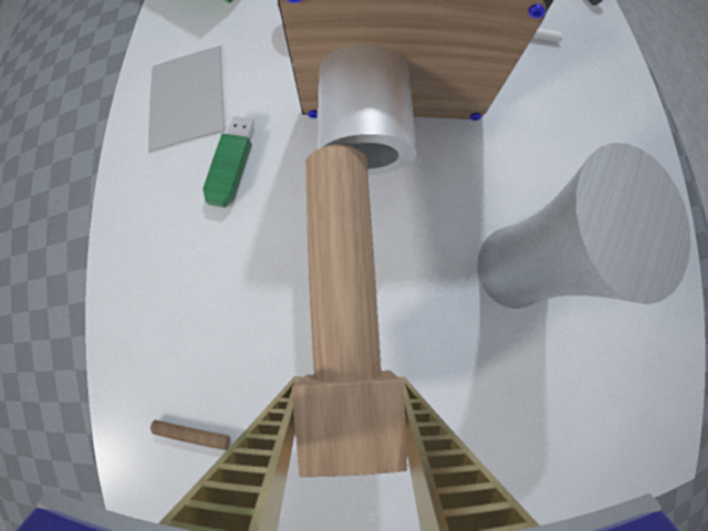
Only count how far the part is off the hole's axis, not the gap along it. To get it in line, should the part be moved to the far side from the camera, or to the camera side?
To the far side from the camera, 4 mm.
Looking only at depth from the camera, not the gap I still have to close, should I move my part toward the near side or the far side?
Toward the far side.
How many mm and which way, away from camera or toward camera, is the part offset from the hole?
4 mm toward the camera.
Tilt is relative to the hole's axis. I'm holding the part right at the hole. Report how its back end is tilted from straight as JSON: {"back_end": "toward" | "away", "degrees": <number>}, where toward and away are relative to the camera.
{"back_end": "toward", "degrees": 2}
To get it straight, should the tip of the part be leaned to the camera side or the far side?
Lean it 2° to the camera side.
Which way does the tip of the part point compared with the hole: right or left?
Left
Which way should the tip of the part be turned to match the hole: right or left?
Right
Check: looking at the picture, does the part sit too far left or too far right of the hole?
Too far left
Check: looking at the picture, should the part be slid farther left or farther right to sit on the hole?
Farther right
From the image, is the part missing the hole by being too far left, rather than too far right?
Yes
